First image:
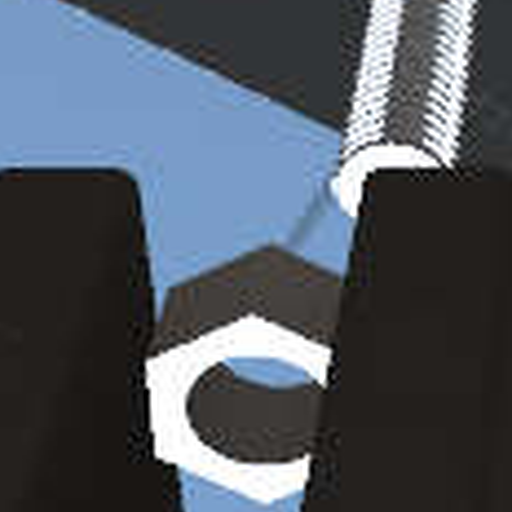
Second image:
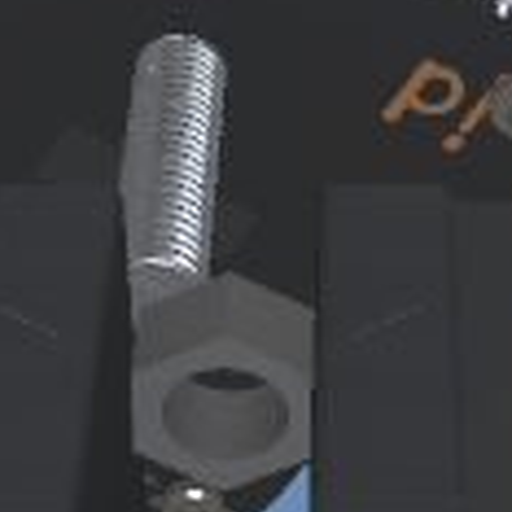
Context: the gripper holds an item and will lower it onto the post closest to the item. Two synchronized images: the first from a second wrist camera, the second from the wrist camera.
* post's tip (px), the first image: (393, 189)
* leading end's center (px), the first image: (277, 332)
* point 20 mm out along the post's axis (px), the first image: (339, 500)
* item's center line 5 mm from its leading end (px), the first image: (259, 409)
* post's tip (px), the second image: (153, 299)
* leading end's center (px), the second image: (230, 346)
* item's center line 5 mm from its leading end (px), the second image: (225, 413)
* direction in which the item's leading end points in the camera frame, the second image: [0.00, -0.53, 0.85]
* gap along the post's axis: 6.8 mm
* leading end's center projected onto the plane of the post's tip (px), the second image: (236, 261)
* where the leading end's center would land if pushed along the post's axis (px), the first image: (298, 236)
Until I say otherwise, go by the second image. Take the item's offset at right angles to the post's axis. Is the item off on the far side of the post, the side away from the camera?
No
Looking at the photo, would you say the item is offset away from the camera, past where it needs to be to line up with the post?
No
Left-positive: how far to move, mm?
4.5 mm
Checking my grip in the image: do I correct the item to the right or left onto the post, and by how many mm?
Left, 4.5 mm
